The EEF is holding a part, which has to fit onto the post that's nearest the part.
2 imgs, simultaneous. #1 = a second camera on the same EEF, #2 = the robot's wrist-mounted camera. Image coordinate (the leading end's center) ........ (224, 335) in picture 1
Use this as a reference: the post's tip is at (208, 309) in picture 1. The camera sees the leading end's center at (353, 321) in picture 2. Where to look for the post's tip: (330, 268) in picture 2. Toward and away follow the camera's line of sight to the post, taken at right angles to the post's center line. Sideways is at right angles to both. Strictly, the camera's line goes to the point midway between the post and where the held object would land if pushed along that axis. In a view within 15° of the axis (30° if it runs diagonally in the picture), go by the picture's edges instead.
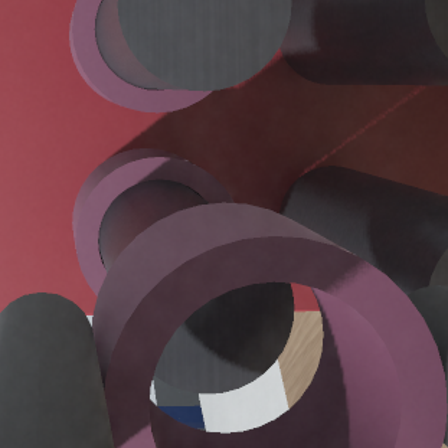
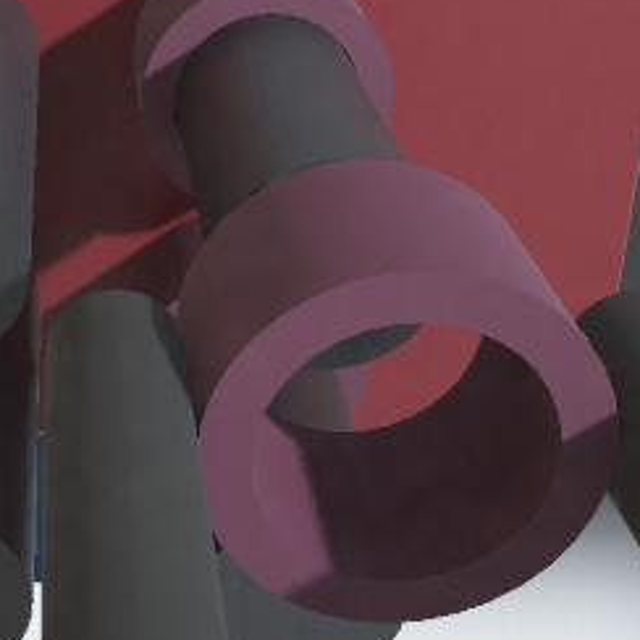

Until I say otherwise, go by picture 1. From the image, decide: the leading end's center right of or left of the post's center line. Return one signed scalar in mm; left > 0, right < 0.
0.2

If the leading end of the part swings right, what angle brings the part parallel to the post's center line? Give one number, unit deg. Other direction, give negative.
0
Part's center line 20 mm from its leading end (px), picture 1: (269, 399)
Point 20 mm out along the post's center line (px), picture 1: (243, 358)
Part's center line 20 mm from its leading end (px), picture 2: (400, 442)
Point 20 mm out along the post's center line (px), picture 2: (370, 371)
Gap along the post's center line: 11.3 mm
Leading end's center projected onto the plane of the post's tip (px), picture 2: (332, 267)
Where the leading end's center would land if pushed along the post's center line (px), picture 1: (206, 310)
